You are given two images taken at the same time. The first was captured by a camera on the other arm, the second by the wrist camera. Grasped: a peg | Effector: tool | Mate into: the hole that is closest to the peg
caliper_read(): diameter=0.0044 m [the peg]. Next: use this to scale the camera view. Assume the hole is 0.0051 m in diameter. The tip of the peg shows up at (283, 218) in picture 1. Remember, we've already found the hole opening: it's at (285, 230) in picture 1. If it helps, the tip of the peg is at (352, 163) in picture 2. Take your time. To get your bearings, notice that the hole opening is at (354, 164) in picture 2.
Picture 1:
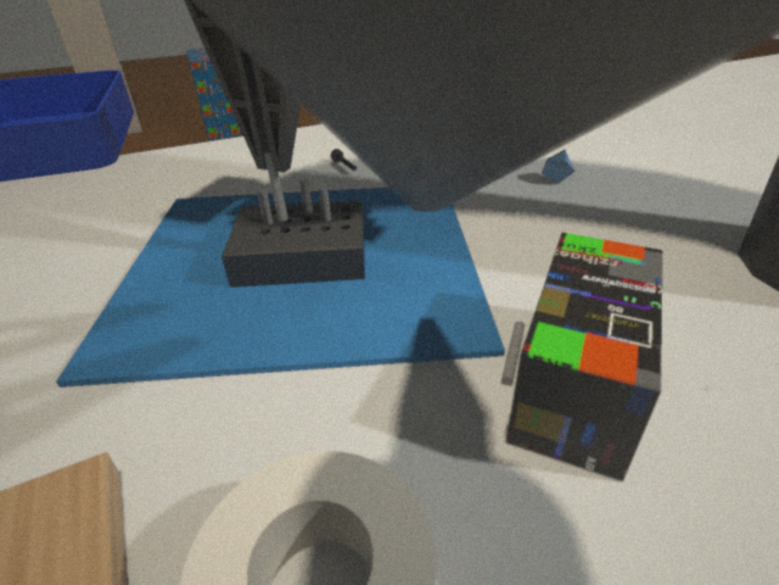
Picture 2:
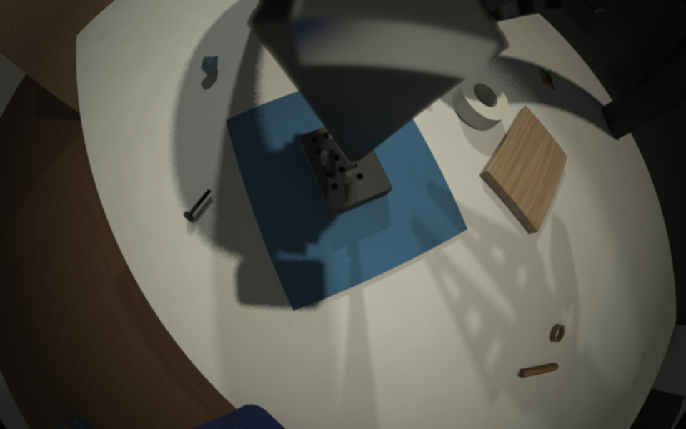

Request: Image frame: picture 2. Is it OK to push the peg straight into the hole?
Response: Not yet. Move the peg 1 mm right and 2 mm away from the camera. Then guide it straight in.
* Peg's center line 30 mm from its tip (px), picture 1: (270, 157)
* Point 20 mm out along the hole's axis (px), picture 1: (278, 192)
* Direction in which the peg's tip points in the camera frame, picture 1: [0.06, 0.82, 0.57]
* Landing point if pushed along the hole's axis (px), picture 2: (351, 166)
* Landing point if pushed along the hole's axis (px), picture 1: (284, 228)
